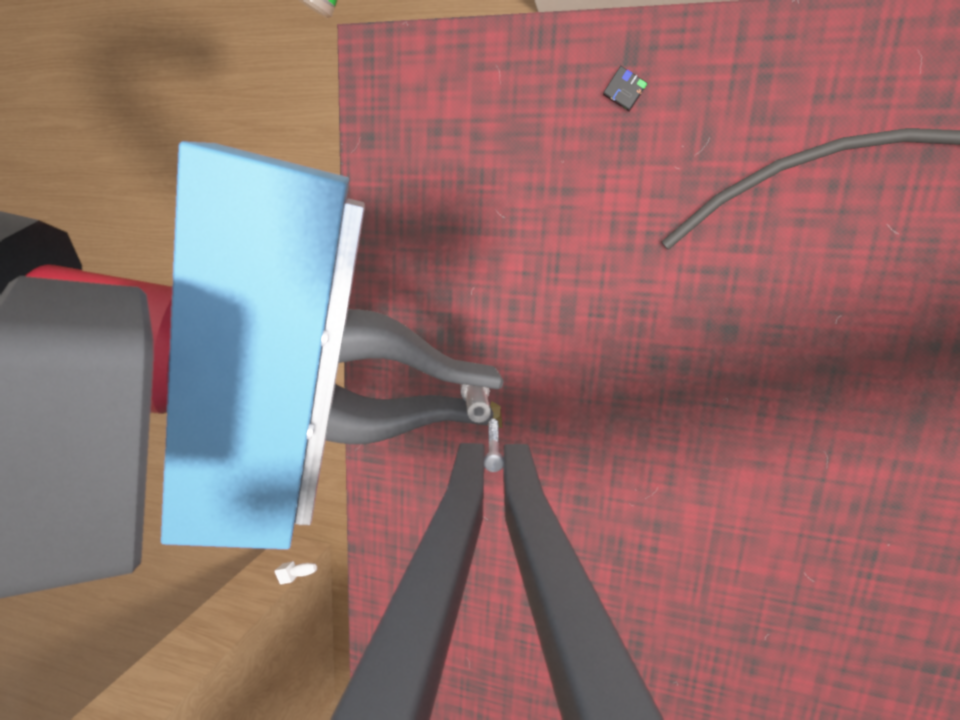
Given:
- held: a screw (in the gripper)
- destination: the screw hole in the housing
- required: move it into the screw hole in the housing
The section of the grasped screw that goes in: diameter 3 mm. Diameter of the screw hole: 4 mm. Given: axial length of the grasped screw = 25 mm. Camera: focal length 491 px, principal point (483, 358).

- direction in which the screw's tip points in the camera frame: [0.01, -0.36, 0.93]
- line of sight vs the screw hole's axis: 28 degrees
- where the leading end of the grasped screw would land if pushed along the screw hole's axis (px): (490, 412)
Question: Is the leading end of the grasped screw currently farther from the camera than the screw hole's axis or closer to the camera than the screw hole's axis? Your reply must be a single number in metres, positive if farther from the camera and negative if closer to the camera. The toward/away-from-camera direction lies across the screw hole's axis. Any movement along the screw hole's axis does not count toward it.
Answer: 0.0009
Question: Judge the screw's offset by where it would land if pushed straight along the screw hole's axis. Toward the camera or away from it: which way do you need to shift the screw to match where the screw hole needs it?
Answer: Toward
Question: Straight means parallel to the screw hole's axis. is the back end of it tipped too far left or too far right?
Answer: left
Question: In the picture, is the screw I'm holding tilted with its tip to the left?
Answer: No
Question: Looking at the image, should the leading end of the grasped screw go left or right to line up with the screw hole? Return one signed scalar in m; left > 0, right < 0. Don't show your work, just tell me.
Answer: 0.0041
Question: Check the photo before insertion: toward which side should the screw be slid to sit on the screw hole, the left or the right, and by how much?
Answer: The left, 4.1 mm
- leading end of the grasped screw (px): (493, 423)
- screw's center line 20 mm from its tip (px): (493, 455)
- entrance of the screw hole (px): (479, 412)
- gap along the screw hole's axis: 0.0079 m
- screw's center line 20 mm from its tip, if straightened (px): (500, 454)
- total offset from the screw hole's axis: 0.0042 m
